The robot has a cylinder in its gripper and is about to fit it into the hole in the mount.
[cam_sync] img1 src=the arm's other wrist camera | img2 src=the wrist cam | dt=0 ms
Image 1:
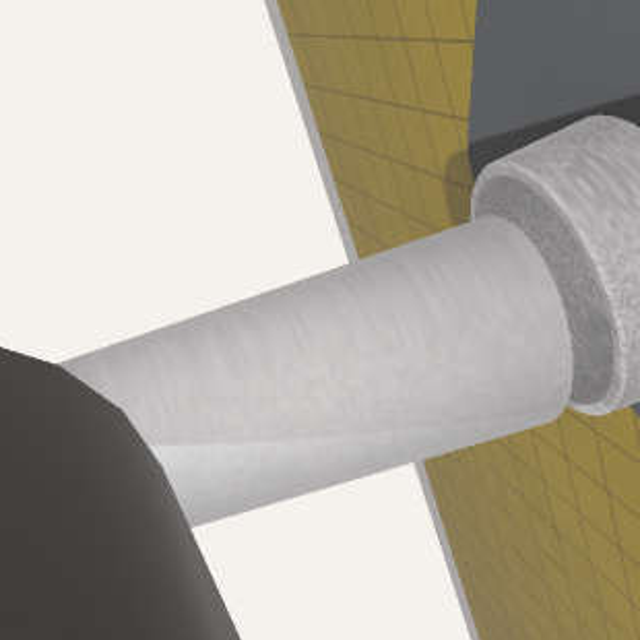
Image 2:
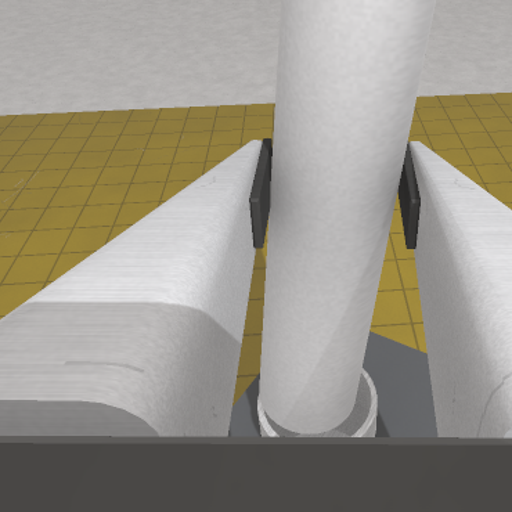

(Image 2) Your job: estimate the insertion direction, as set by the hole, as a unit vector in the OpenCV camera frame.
[0.01, 0.84, 0.54]
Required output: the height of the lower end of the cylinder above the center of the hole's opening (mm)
3 mm
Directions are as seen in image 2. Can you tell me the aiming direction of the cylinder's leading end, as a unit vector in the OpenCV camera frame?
[-0.11, 0.83, 0.54]
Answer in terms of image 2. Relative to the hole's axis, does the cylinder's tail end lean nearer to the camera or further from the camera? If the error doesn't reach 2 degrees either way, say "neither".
neither
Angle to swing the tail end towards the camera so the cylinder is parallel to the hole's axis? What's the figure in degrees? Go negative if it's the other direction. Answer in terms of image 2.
-1
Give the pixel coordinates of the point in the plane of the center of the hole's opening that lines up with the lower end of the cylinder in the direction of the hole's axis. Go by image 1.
[540, 309]
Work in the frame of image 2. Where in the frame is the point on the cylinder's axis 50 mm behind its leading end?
[328, 232]
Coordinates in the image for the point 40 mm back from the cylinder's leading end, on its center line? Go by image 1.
[166, 431]
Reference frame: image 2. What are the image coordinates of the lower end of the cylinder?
[308, 389]
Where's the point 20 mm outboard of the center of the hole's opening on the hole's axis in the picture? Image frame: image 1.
[358, 369]
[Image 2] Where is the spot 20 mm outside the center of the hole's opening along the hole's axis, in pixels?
[314, 343]
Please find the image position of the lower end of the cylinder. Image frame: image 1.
[511, 321]
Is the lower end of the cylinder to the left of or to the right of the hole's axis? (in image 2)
Left
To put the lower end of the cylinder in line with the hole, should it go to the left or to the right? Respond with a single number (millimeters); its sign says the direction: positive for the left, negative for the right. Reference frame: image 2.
-2
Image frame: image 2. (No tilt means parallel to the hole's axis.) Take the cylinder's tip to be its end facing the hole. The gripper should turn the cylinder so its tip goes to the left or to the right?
So the tip goes to the right.
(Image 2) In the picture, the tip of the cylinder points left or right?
left
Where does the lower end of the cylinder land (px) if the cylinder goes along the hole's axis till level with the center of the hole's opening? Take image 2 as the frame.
[308, 397]
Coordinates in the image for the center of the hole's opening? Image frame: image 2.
[317, 397]
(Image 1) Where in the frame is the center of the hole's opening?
[537, 292]
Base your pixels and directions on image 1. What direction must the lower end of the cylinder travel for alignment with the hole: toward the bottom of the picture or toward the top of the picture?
Up
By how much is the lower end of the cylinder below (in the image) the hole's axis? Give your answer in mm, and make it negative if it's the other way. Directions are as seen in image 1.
2
